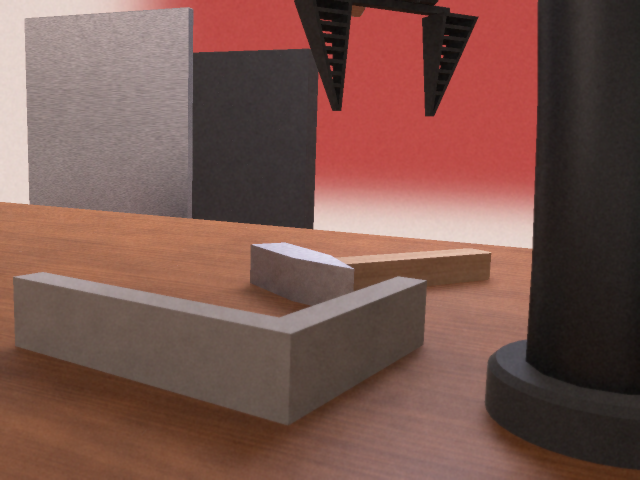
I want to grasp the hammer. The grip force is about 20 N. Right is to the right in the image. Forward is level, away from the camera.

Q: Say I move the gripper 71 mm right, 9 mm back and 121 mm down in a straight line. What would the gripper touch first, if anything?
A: The hammer
